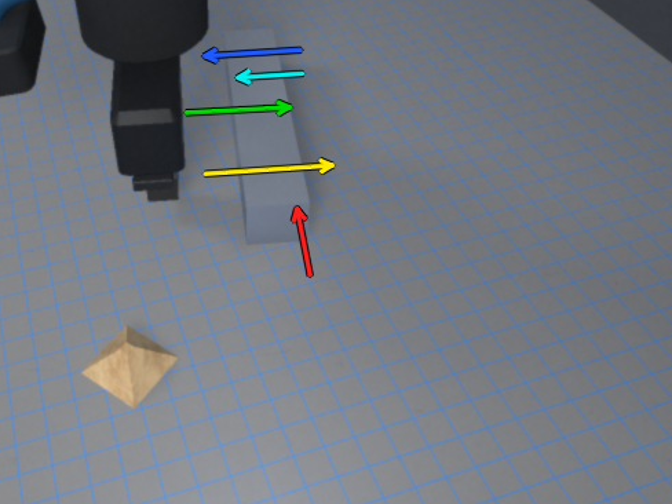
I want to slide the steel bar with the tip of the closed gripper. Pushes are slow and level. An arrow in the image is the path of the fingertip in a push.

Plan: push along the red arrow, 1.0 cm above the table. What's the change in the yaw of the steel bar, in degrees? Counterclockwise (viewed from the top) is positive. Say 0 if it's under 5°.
0
